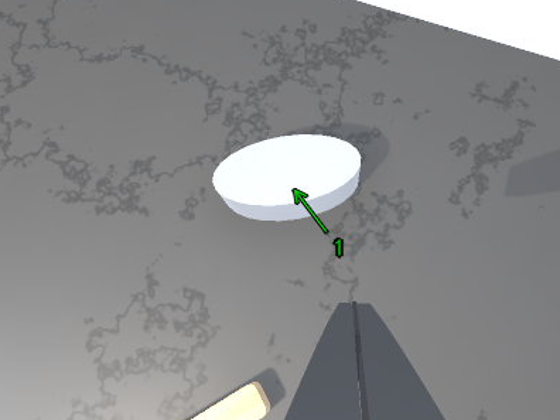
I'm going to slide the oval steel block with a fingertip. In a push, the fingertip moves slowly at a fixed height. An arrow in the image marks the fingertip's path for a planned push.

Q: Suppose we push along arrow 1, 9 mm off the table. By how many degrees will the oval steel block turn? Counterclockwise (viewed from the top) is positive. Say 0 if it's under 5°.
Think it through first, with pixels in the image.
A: The push goes from [326, 231] to [294, 190].
In the image, it goes mostly up.
The center of mass is at [290, 179]. Projected to the push's height, it's at [291, 183].
The push's line passes through the center of mass.
Pushing up, through the center of mass, slides it with almost no turn.
Answer: 0
